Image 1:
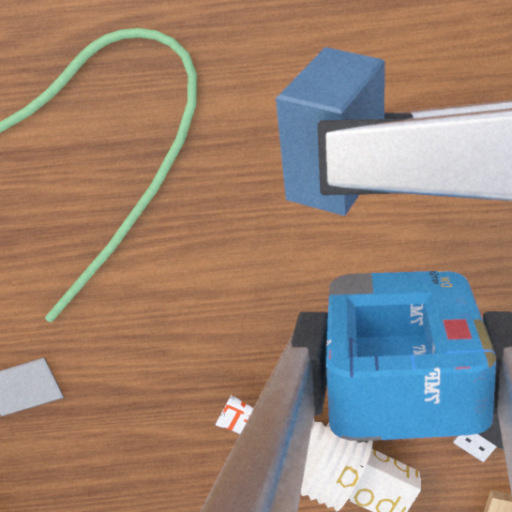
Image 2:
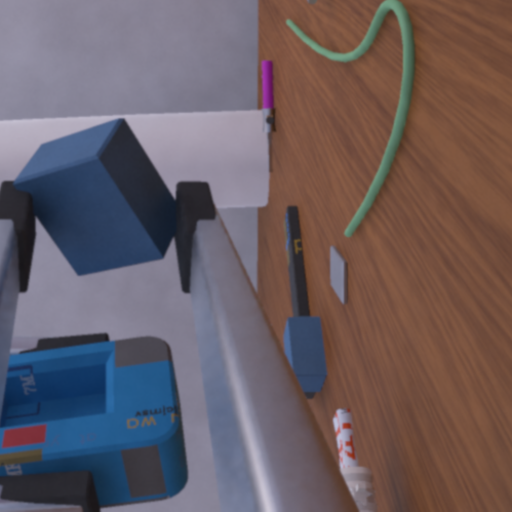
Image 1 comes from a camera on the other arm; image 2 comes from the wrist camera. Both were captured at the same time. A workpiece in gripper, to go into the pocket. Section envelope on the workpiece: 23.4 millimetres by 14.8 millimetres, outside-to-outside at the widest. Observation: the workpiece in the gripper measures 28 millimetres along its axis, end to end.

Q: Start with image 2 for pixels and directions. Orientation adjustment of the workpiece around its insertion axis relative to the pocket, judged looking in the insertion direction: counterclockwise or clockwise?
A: counterclockwise

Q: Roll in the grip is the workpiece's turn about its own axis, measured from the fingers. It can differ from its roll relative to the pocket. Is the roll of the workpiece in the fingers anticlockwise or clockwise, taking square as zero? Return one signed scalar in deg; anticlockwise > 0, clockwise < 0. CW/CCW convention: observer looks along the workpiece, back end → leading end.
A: -24.6

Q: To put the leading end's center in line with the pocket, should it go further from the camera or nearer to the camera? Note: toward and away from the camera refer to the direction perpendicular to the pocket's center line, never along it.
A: nearer

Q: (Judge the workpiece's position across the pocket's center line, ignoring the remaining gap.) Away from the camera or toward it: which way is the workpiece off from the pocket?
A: away
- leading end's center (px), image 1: (336, 181)
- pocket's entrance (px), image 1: (393, 322)
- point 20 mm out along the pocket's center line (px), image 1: (392, 239)
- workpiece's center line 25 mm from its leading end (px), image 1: (332, 88)
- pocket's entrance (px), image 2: (48, 388)
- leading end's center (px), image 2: (132, 247)
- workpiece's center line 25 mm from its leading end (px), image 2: (74, 160)
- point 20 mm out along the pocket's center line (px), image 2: (30, 316)
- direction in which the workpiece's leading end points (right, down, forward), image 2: [0.50, 0.79, 0.36]
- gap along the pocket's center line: 2.60 cm
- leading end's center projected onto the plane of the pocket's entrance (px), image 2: (149, 340)
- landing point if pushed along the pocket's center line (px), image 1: (340, 280)

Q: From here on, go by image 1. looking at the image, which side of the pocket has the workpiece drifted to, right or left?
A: left

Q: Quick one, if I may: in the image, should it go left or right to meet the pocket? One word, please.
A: right
